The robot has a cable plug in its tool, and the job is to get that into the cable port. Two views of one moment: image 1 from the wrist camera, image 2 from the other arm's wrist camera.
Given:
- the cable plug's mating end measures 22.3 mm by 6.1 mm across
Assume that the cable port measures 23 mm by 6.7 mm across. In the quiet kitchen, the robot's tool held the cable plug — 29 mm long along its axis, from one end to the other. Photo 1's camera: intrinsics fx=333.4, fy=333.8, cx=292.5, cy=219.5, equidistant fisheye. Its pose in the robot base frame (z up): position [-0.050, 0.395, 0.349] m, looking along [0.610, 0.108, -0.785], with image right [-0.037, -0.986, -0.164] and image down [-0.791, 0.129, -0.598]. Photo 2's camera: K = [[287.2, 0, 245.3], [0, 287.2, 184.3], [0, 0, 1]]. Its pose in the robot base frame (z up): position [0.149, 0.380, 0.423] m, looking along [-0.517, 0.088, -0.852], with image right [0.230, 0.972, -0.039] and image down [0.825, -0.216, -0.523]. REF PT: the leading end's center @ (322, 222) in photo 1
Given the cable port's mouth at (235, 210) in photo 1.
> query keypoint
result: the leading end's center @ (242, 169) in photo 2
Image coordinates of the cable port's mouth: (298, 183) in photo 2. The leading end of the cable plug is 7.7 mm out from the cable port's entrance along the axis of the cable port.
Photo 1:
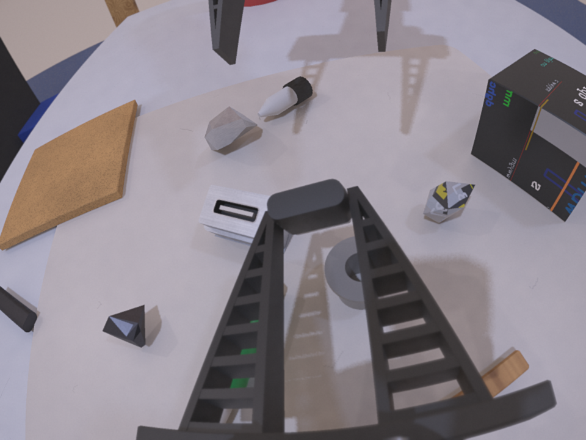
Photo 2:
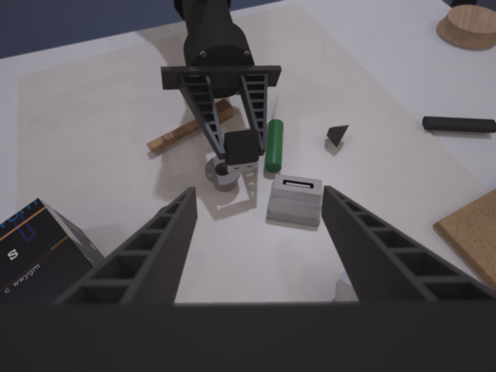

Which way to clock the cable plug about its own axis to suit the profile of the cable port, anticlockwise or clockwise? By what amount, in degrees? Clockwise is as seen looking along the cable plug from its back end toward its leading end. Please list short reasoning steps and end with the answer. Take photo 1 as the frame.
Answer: Across its leading end, its midline runs from (294, 228) to (350, 215)
Matched to the cable port, that would run from (295, 215) to (349, 228)
So it's rolled about 27° anticlockwise
So: clockwise, 27 degrees
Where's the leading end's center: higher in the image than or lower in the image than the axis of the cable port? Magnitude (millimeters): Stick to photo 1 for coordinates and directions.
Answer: lower, 10.7 mm
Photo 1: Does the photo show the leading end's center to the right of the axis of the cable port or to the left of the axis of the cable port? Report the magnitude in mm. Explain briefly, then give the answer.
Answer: Leading end at (322, 222), cable port at (235, 210)
Gap along the axis ≈ 7.7 mm
Pushed straight in, it lands at (326, 226)
Its miss has a component of 91.9 px to the right
Scale that way ≈ 2.21 px/mm
Offset = 91.9 / 2.21 = 41.6 mm
So: right, 41.6 mm
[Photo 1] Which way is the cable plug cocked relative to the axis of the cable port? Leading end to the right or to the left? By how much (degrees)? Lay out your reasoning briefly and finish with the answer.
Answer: Leading end at (322, 222)
20 mm back along its center line: (311, 207)
If it were straight, that would be at (309, 207)
The difference has a component of 2.0 px to the right
At about 2.95 px/mm, that's 2.0 / 2.95 = 0.7 mm
Its back end leans asin(0.7 / 20) = 2° that way, so its leading end points to the left
So: left, 2 degrees
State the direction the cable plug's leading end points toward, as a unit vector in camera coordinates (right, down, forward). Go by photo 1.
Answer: [0.26, 0.24, 0.93]
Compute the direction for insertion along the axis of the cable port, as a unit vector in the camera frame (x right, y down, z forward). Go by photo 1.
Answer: [0.29, 0.25, 0.92]
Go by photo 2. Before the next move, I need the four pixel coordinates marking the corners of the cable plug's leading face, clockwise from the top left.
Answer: (226, 169), (254, 164), (257, 169), (228, 173)
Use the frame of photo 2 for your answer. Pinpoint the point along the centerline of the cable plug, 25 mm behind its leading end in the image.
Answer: (241, 138)
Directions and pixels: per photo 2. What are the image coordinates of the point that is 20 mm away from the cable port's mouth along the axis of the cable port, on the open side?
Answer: (302, 161)
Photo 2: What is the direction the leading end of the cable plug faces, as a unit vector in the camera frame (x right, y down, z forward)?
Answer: [0.00, 0.81, 0.58]
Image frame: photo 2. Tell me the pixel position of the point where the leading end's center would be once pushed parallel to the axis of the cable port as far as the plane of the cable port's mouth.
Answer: (241, 177)
